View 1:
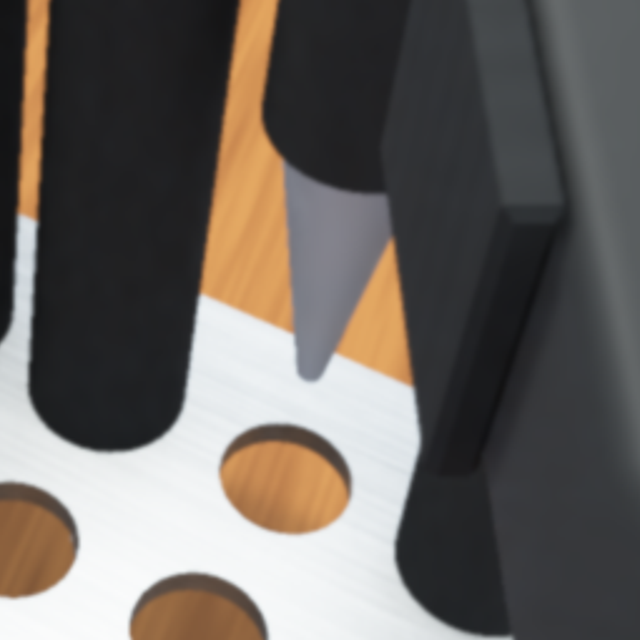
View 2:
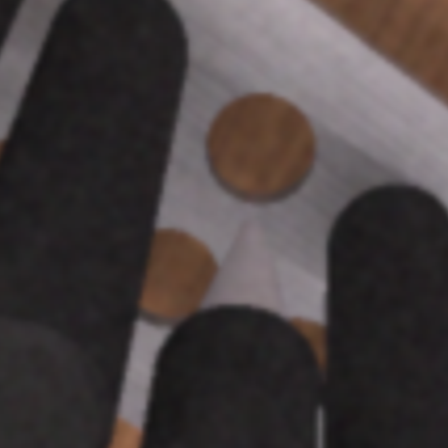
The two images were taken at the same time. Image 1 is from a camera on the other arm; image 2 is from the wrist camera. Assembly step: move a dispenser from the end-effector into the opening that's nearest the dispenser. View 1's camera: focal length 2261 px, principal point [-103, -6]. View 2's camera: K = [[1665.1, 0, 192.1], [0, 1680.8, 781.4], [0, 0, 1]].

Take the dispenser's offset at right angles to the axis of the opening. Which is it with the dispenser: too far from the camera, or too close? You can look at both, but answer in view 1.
Too close to the camera, 1.1 mm.
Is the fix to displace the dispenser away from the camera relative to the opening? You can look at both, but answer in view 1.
Yes
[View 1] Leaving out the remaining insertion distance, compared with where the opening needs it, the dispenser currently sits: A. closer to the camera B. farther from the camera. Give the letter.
A
